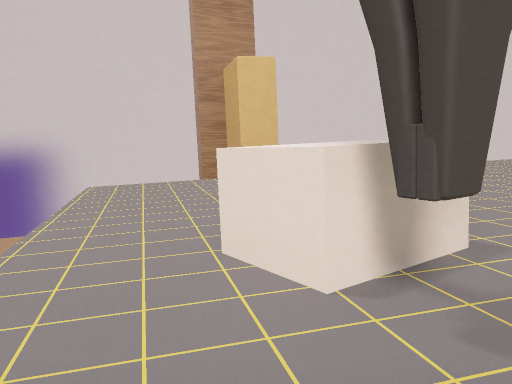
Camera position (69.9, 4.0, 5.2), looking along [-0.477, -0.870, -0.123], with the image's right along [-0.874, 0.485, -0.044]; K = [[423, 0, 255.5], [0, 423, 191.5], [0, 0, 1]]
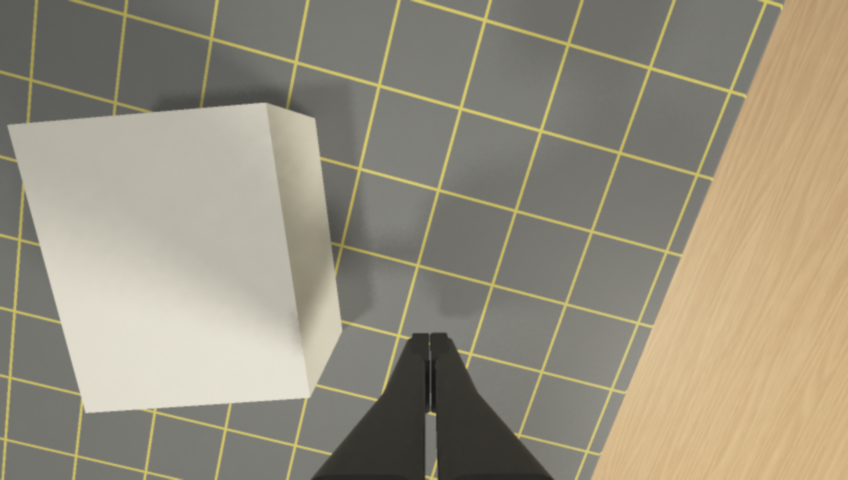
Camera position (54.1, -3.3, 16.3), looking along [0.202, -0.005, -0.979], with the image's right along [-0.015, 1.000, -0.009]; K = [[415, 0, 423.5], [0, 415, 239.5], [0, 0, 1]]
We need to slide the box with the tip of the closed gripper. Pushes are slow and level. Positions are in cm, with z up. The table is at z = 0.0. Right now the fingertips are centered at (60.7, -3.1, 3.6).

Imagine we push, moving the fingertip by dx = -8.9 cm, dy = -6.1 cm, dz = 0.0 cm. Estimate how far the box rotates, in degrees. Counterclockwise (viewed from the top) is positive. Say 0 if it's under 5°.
19

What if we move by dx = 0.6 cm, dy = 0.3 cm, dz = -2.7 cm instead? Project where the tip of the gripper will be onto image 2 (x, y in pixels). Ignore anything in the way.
(435, 337)

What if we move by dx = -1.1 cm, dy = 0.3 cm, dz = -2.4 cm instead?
(439, 300)

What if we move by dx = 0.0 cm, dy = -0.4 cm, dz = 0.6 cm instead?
(418, 366)

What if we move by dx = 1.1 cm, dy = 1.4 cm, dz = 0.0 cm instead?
(470, 387)

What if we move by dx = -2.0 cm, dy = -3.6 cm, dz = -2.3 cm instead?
(336, 276)

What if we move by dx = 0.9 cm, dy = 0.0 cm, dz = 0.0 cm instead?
(429, 381)
